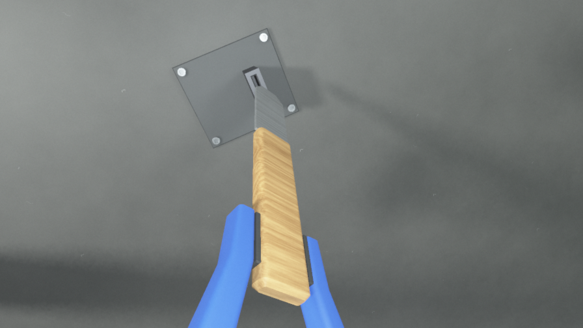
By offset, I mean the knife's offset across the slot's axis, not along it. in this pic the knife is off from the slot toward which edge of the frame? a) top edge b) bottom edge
a
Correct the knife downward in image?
Yes
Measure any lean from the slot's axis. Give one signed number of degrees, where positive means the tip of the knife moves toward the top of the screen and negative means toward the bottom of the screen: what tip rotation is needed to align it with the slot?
-21
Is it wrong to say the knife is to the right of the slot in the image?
No
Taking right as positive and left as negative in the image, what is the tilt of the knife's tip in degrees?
5°
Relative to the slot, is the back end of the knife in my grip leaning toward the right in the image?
No
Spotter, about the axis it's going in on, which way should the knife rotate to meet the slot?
Clockwise
